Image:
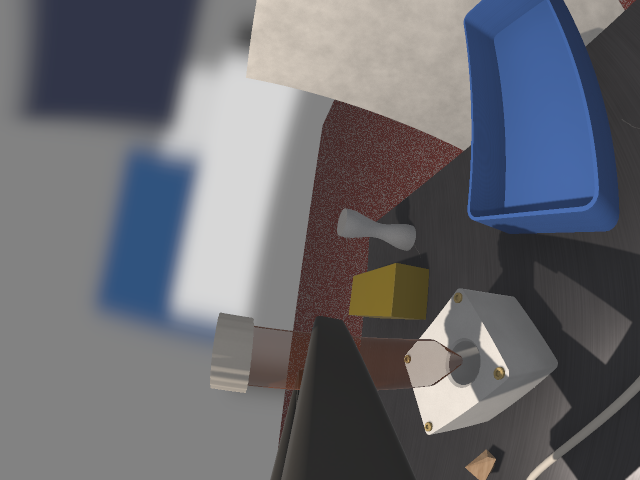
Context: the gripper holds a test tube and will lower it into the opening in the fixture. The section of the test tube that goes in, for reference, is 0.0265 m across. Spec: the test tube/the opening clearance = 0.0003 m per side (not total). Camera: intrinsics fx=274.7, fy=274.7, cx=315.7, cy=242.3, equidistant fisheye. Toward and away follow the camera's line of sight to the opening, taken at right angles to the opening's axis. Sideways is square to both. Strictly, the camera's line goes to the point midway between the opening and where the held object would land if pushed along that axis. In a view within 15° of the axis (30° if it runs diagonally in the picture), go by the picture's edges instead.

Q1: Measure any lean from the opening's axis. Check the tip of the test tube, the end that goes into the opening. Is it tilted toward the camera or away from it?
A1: Away from it
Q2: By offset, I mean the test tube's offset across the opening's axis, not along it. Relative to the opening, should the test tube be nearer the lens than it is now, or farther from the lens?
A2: Nearer
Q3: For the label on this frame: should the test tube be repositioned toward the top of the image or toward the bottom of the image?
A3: Bottom
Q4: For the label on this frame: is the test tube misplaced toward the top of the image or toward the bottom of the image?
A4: Top
